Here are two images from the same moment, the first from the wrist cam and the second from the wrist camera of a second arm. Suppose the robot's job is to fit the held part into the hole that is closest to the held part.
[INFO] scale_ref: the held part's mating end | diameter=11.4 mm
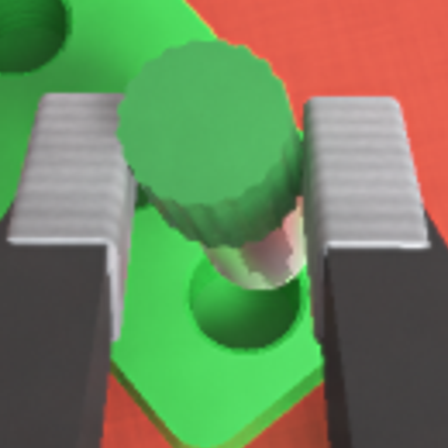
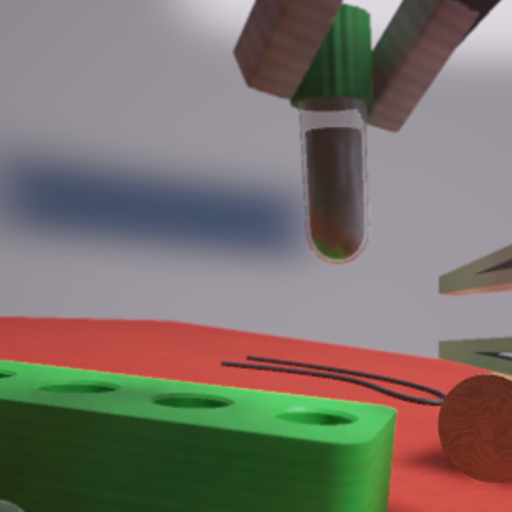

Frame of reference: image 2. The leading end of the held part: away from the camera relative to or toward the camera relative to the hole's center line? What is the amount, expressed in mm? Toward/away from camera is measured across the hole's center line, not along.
0.5 mm toward
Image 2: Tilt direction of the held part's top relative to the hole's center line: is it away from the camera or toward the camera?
toward
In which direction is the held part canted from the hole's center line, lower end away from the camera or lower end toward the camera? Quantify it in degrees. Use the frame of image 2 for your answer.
6° away
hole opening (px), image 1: (244, 293)
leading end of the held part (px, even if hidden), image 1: (264, 249)
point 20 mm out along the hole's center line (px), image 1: (248, 252)
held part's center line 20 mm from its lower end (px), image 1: (238, 195)
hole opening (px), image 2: (314, 415)
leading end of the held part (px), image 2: (339, 263)
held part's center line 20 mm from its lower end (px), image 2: (333, 146)
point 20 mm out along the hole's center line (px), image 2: (322, 307)
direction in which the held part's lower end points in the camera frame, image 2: [0.04, 0.98, 0.21]
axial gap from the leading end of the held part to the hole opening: 28.0 mm
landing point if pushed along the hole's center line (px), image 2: (326, 417)
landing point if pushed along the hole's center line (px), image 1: (256, 306)
